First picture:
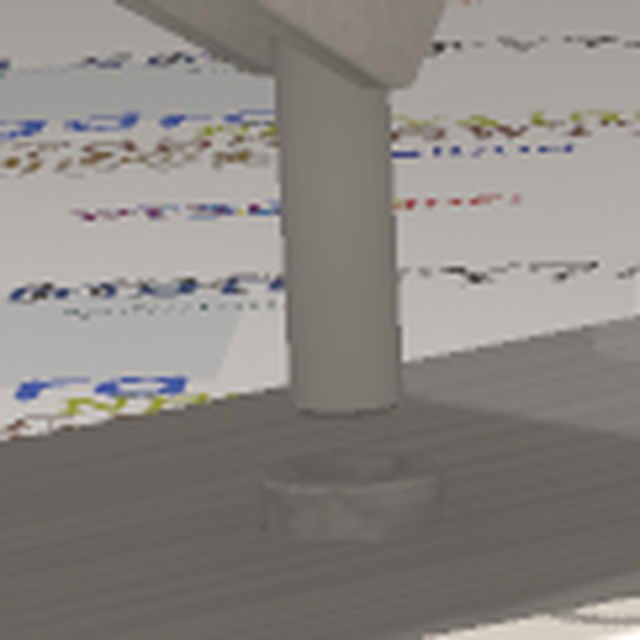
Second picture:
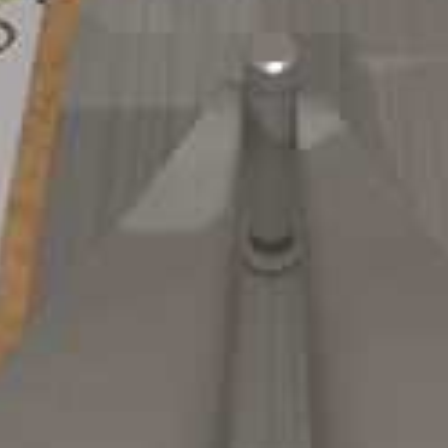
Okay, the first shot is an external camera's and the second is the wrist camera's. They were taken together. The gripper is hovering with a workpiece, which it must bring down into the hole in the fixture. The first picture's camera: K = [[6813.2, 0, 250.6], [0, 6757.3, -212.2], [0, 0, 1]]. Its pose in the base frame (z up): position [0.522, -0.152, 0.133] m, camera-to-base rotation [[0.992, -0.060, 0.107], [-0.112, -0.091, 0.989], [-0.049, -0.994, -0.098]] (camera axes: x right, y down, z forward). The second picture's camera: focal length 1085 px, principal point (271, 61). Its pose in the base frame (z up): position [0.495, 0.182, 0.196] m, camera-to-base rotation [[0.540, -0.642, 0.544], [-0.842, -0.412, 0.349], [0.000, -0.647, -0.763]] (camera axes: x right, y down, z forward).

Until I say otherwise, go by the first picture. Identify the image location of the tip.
(347, 410)
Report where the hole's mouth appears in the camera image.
(352, 468)
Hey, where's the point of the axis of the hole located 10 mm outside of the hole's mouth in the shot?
(343, 296)
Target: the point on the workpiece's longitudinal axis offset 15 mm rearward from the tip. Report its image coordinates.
(334, 152)
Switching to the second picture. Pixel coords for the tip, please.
(270, 224)
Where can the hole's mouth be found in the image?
(272, 236)
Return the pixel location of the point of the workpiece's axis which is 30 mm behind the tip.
(271, 96)
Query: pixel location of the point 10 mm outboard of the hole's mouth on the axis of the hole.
(272, 199)
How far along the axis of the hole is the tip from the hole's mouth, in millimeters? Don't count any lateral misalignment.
3.3 mm
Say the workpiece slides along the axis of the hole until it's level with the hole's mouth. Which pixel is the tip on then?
(270, 236)
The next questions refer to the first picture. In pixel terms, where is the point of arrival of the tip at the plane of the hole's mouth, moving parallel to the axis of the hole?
(350, 467)
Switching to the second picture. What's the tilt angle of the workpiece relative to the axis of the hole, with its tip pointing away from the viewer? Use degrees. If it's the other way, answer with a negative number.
0
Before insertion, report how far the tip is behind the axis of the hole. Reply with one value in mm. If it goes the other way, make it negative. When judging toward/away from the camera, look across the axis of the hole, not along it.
0.0
